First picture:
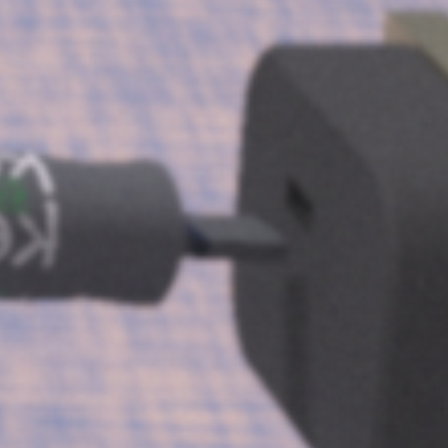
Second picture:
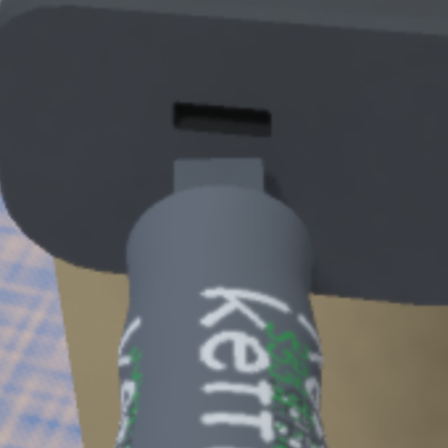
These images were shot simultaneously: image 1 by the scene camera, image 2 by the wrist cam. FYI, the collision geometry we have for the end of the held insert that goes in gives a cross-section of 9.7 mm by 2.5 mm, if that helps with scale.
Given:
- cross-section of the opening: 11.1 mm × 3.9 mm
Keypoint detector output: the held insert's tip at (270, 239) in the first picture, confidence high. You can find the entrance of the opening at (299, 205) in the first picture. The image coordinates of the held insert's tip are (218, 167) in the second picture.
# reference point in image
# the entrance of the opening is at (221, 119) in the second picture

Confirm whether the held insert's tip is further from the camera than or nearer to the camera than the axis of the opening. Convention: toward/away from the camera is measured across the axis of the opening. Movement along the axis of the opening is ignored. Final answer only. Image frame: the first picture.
Further
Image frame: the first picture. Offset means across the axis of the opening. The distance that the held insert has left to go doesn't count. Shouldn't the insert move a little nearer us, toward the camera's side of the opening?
Yes
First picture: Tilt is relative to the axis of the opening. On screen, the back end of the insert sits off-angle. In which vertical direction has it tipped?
Up
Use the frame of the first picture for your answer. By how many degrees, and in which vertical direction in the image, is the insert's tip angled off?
3.3° down
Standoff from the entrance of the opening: 3.2 mm
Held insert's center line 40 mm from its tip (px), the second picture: (220, 419)
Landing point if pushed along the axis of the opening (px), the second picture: (223, 149)
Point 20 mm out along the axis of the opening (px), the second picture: (187, 243)
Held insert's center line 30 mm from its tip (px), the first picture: (39, 228)
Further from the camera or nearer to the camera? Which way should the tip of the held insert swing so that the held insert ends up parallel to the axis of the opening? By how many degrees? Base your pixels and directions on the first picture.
Nearer, 12.1°
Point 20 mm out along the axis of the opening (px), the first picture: (133, 207)
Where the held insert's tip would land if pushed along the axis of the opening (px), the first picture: (296, 239)
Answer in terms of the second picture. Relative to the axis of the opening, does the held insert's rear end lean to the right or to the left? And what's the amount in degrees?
Right, 8.4°
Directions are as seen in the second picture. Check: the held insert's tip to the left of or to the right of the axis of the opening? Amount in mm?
Right, 1.1 mm
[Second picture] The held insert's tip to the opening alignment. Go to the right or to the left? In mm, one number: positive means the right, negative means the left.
-1.1
